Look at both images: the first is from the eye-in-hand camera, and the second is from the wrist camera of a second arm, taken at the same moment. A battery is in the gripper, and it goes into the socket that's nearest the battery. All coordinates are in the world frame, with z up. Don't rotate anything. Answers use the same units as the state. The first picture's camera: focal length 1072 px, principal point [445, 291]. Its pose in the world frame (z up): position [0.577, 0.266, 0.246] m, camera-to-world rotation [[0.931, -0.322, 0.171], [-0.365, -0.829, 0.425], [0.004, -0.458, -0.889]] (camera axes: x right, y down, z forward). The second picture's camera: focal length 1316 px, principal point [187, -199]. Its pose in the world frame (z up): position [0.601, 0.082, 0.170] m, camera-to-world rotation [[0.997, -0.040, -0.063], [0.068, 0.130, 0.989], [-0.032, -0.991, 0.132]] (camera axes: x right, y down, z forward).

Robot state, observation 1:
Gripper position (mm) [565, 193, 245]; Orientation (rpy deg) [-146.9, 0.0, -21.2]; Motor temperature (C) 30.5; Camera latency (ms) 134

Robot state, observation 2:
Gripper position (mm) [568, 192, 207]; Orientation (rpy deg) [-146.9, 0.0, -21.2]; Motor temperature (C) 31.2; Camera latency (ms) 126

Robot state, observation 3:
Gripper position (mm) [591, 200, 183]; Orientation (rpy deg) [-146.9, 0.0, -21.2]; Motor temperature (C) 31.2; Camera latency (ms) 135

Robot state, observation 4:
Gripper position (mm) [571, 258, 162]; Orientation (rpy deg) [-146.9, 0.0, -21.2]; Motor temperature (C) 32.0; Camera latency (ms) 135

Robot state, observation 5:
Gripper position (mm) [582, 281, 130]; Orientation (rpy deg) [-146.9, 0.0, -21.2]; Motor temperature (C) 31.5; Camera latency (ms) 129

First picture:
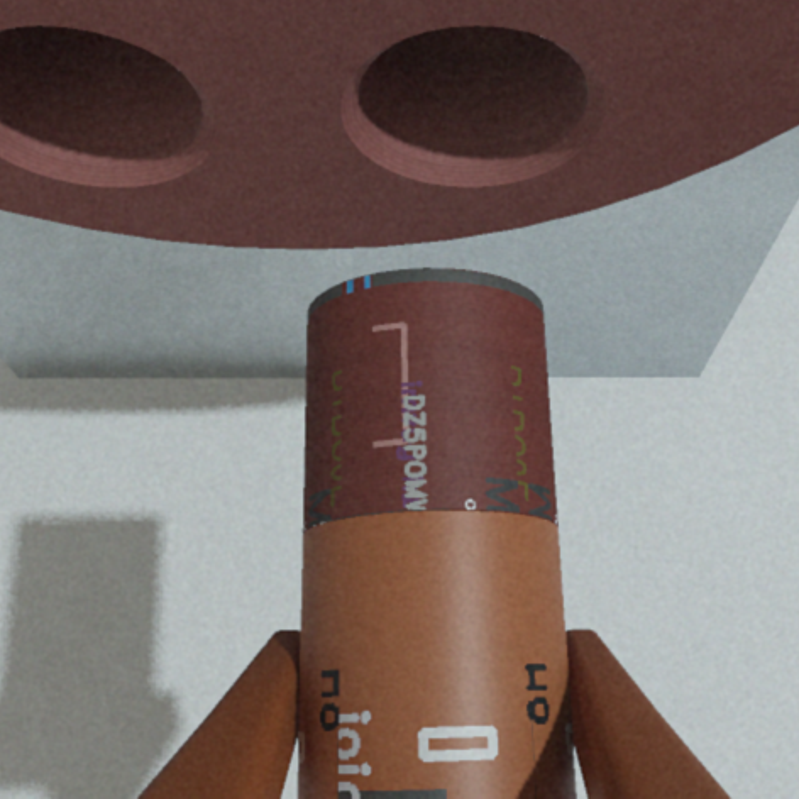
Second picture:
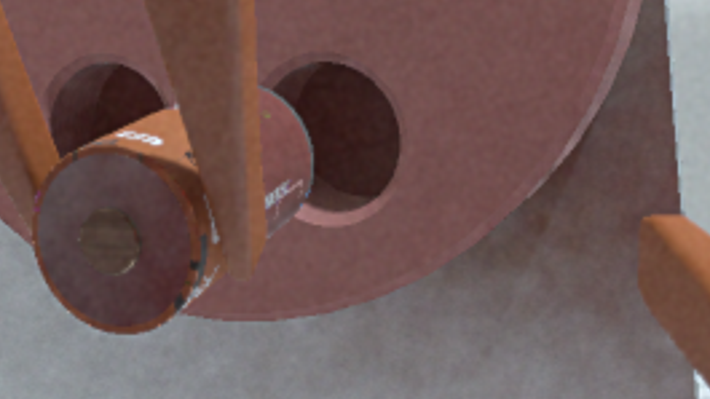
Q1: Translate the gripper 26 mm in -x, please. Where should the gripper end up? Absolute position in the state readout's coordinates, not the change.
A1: [556, 281, 130]

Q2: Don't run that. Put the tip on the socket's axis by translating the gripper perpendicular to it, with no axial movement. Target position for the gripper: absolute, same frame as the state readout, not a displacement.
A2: [587, 279, 130]

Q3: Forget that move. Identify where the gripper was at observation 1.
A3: [565, 193, 245]
